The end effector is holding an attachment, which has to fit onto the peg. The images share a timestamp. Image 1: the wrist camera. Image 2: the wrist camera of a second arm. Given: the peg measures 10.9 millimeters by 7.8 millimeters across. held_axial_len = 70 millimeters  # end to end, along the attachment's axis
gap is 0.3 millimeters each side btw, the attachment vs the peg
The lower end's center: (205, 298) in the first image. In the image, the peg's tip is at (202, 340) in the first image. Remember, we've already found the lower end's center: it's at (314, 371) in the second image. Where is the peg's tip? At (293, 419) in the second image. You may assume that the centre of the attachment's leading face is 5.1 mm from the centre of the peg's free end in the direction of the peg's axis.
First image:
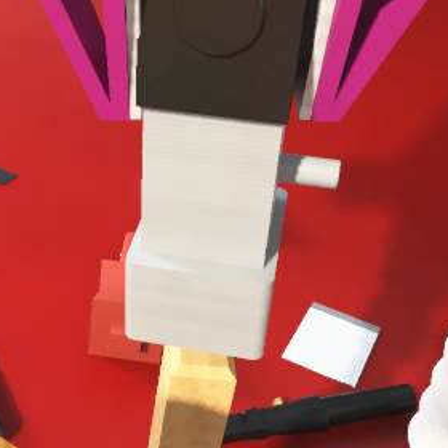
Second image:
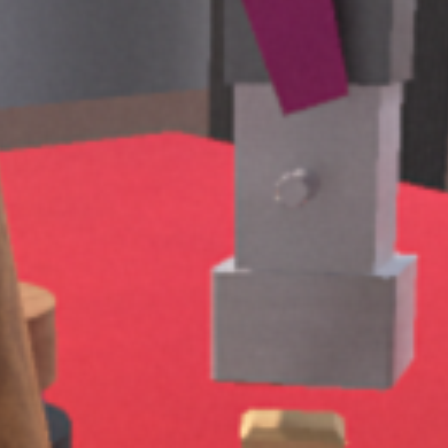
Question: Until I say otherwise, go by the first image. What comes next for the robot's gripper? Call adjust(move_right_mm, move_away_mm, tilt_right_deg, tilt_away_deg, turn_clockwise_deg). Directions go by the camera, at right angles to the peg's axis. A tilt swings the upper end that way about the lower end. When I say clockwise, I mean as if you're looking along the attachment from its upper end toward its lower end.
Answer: adjust(0.7, -1.8, 5, 3, -12)

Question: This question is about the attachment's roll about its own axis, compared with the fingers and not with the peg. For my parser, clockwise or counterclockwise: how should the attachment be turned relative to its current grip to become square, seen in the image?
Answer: counterclockwise
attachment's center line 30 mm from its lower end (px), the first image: (224, 64)
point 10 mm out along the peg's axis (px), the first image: (215, 276)
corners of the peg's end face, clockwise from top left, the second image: (253, 409), (334, 412), (335, 429), (252, 426)
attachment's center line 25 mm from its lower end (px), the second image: (319, 119)
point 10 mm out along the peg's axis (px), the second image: (298, 325)
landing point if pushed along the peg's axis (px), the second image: (311, 418)
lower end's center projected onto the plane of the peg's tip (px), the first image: (199, 330)
